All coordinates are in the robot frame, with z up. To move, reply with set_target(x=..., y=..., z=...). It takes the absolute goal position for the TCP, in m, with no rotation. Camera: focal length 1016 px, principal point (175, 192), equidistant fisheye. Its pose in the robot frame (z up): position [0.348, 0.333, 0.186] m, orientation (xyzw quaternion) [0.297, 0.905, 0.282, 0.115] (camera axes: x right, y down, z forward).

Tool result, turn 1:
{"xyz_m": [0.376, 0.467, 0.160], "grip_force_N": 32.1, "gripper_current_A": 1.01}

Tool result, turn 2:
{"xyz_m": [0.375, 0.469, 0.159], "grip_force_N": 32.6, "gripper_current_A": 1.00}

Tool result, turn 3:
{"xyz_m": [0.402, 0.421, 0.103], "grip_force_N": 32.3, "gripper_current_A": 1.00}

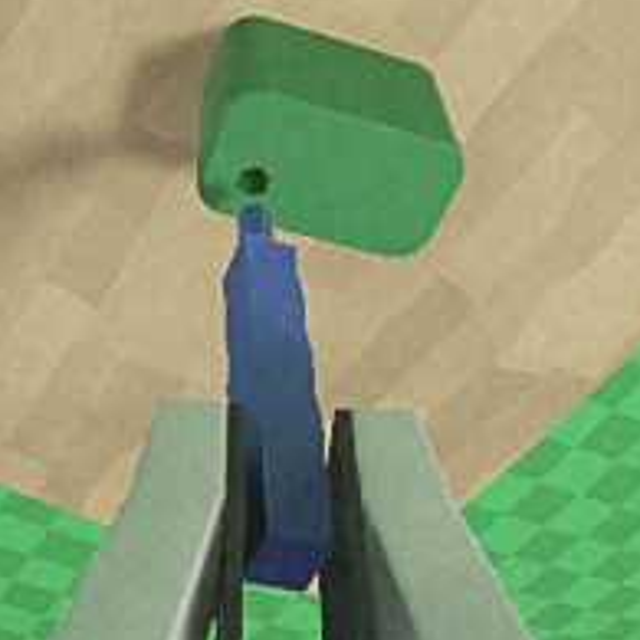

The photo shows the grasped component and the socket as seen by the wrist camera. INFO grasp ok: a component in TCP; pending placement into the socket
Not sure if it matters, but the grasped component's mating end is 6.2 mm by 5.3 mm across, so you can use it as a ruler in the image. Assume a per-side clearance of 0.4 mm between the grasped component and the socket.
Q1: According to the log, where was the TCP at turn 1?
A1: [0.376, 0.467, 0.160]

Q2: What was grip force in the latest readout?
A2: 32.3 N

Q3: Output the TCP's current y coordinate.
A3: 0.421 m

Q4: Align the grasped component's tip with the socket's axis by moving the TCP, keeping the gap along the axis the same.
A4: set_target(x=0.402, y=0.421, z=0.103)
